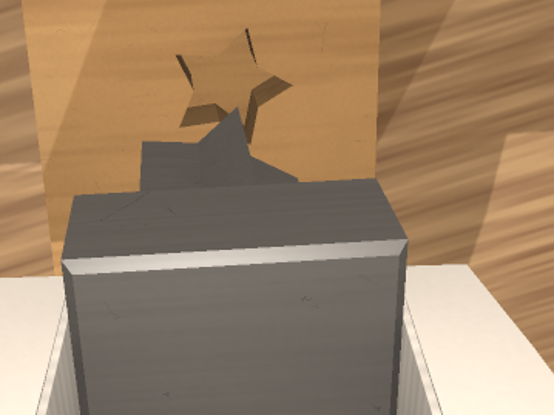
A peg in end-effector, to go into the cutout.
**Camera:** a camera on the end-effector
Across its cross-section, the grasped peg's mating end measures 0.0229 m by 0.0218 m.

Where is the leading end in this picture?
[213, 182]

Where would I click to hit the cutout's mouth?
[229, 88]

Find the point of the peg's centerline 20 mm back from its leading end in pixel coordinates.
[222, 253]

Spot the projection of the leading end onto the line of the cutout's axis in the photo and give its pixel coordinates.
[256, 177]

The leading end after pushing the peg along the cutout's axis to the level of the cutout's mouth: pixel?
[197, 92]

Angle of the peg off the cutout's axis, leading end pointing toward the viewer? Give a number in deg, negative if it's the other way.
+3

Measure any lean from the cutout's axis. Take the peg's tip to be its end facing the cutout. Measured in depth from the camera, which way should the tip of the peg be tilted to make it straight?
Away from the camera

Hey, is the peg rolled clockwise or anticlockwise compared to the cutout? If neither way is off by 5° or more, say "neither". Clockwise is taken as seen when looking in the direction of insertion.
neither

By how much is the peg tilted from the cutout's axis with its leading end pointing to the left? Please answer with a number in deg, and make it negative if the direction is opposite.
-1

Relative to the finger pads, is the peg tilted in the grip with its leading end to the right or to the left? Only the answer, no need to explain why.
Left
